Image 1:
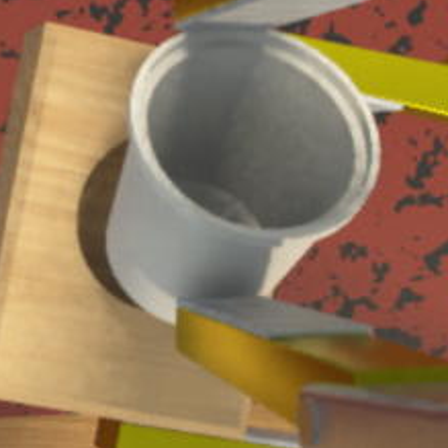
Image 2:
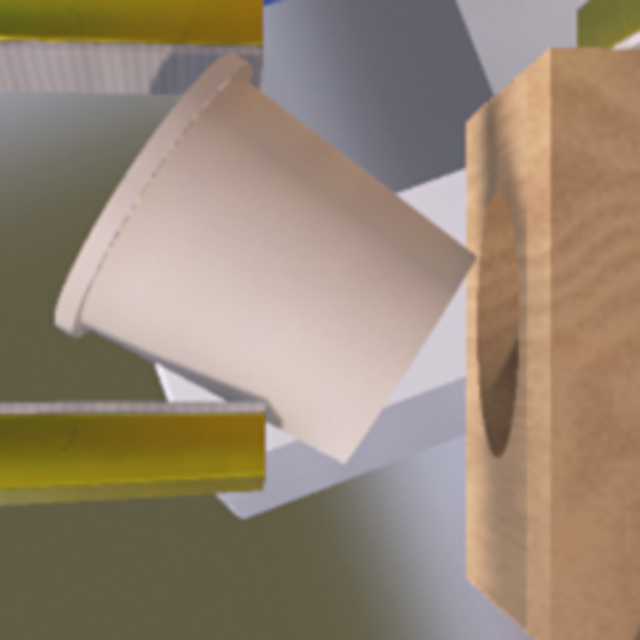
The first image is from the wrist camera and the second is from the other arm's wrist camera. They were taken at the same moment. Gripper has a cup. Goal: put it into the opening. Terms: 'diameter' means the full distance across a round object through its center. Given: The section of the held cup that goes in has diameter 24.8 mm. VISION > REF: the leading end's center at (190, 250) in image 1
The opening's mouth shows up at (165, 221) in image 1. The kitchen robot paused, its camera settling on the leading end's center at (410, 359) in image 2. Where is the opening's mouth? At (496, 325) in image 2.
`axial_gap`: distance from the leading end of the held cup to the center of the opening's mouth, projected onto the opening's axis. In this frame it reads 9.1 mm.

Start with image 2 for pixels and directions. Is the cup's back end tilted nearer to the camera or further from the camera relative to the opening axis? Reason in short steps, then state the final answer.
If it were straight, the cup would be seen about 83° from end-on
It's seen about 89° from end-on
Its back end leans 89 - 83 = 6° further from the camera, so its leading end points nearer to the camera
Final answer: further
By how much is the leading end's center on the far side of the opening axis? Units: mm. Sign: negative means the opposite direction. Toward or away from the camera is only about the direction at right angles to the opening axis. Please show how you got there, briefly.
Image 2: leading end at (410, 359), opening at (496, 325)
Image 1: leading end at (190, 250), opening at (165, 221)
Let g be the gap along the axis, d the offset away from image 2's camera, and s the offset downward in image 2
s ≈ 3.5 mm
In image 2 it looks 8.6 mm out along the axis: 0.99 g + 0.16 d = 8.6
In image 1 it looks 4.1 mm out along the axis: 0.26 g - 0.96 d - 0.05 s = 4.1
Solving: g = 9.0 mm, d = -2.0 mm
Final answer: -2.0
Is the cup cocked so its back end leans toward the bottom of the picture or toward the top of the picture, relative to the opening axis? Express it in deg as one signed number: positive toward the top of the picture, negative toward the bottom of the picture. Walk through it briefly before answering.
Leading end at (410, 359)
30 mm back along its center line: (158, 197)
If it were straight, that would be at (107, 359)
The difference has a component of 163.0 px toward the top of the picture
At about 10.08 px/mm, that's 163.0 / 10.08 = 16.2 mm
Its back end leans asin(16.2 / 30) = 33° that way, so its leading end points toward the bottom of the picture
Final answer: +33
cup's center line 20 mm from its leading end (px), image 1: (230, 174)
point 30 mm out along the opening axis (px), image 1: (225, 230)
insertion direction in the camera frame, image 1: [-0.20, -0.03, 0.98]
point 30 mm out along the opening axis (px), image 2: (201, 324)
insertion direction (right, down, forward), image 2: [0.99, 0.00, 0.14]
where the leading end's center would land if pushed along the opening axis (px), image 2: (499, 359)
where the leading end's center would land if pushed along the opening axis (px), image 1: (173, 246)
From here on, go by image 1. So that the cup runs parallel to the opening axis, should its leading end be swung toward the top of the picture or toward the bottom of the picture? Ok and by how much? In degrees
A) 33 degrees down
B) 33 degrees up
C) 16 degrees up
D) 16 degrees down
B
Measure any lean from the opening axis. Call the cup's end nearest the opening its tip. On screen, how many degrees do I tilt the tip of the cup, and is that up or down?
33°, up
